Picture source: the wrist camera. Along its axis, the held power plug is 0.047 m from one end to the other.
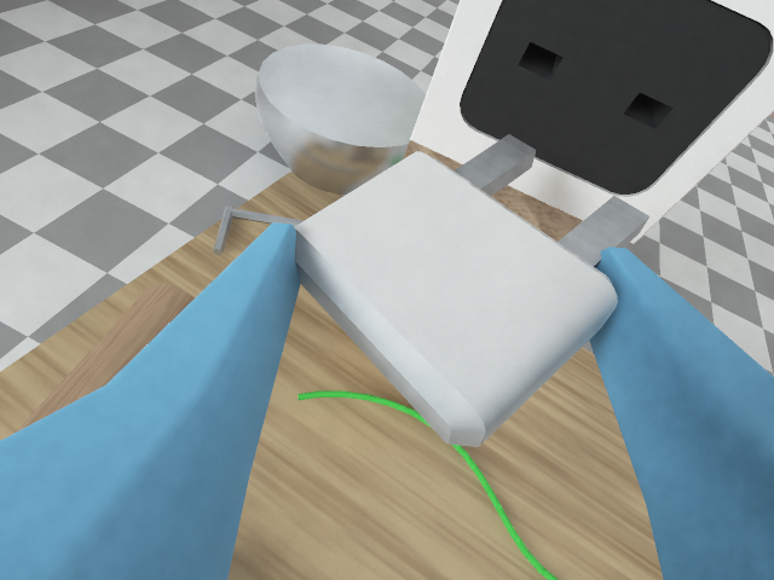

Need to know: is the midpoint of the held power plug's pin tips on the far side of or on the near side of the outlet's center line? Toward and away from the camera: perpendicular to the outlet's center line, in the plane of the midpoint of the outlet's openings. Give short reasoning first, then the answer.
Tip at (571, 179), outlet at (593, 86)
Gap along the axis ≈ 18.7 mm
Pushed straight in, it lands at (577, 129)
Its miss has a component of 43.4 px to the far side
Scale that way ≈ 5.15 px/mm
Offset = 43.4 / 5.15 = 8.4 mm
=> far side
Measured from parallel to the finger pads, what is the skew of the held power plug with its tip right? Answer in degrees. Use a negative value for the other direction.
46
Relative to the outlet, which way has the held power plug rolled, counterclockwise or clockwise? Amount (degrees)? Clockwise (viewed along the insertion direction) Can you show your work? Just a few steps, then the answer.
Across its tip, its midline runs from (509, 141) to (646, 223)
Matched to the outlet, that would run from (514, 127) to (635, 236)
So it's rolled about 14° counterclockwise
=> counterclockwise, 14°
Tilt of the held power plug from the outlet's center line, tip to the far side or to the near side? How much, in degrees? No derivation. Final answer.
near side, 3°
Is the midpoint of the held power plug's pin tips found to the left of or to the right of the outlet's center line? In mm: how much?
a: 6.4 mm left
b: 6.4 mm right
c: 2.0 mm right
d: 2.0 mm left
d
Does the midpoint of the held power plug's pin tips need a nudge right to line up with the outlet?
yes
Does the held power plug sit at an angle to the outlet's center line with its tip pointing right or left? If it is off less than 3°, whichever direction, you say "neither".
right
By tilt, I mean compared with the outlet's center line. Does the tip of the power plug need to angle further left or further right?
Further left
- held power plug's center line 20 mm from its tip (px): (492, 239)
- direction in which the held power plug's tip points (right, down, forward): [0.76, -0.56, 0.32]
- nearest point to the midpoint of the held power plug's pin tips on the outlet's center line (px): (589, 132)
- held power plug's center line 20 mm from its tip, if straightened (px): (562, 252)
